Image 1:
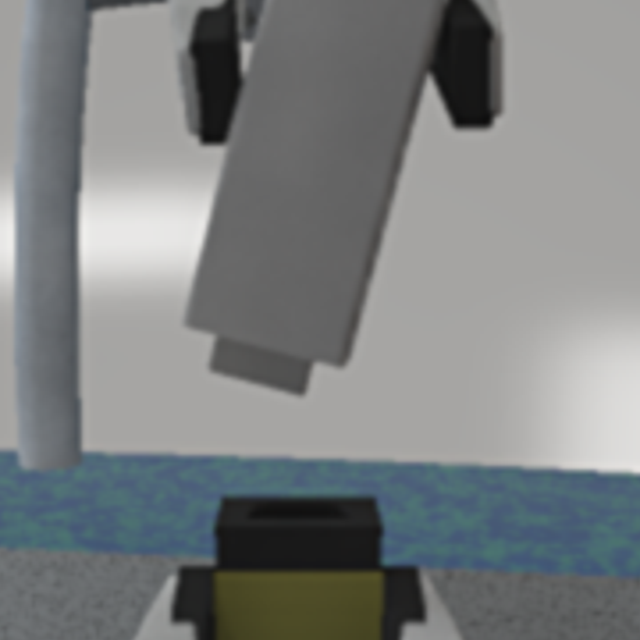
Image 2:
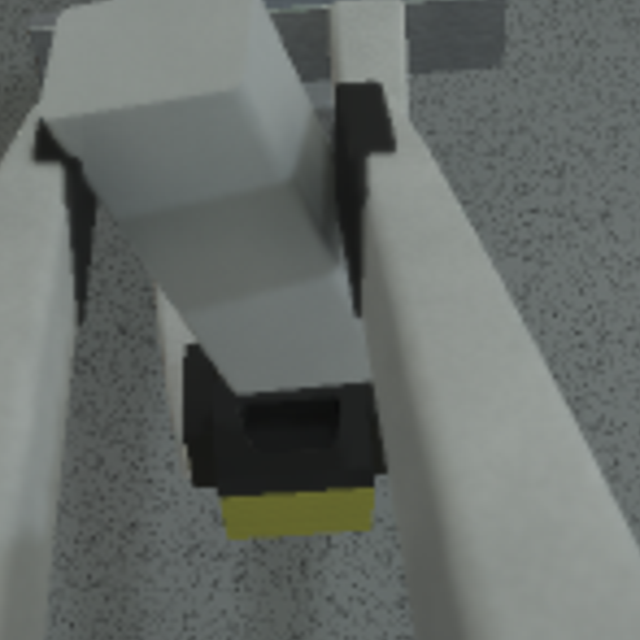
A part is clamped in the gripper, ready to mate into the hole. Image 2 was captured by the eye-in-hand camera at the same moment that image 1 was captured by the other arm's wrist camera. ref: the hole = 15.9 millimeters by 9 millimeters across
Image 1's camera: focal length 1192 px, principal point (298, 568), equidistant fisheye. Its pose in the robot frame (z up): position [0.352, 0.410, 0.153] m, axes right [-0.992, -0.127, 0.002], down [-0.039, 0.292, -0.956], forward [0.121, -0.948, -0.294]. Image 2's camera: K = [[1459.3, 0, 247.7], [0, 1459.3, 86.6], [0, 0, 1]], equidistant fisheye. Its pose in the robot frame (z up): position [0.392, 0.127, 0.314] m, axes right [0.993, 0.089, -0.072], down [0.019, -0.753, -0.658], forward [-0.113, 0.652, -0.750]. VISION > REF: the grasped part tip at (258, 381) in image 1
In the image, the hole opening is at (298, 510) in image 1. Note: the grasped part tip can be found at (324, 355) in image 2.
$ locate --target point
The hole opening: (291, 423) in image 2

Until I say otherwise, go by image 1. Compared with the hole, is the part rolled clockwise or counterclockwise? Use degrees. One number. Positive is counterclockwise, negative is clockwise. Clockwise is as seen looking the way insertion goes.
-6
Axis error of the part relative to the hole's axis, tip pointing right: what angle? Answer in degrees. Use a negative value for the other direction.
-15
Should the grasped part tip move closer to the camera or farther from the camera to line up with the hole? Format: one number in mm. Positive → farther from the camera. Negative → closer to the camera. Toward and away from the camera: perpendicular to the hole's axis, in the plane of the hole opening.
0
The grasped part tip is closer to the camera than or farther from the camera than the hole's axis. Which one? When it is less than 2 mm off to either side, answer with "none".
none
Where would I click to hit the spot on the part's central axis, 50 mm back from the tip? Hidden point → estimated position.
(344, 55)
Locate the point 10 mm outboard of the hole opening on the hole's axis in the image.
(298, 446)
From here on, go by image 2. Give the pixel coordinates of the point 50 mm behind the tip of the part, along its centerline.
(209, 157)
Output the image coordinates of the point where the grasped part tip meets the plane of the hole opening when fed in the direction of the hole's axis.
(328, 420)
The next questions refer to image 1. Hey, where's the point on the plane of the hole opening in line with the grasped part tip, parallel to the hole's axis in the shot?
(259, 510)
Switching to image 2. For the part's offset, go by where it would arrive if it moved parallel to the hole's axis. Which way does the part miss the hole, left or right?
right
